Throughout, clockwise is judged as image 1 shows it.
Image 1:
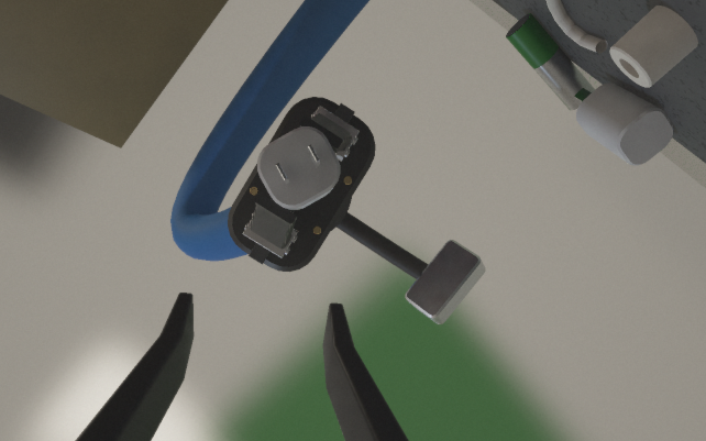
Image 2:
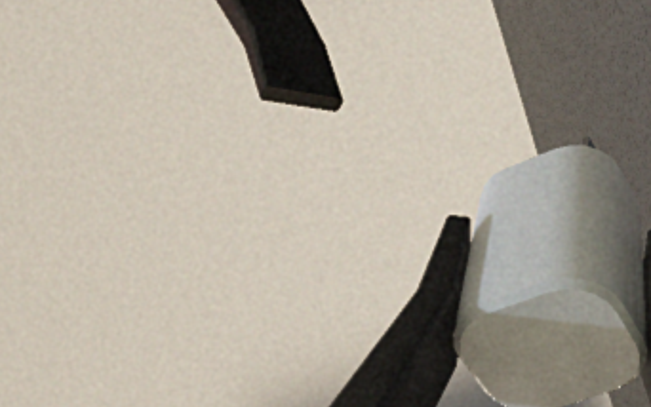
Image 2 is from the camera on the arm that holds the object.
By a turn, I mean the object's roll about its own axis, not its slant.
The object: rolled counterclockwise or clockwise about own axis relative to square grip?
clockwise

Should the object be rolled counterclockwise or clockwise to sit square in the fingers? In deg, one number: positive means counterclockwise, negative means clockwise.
29
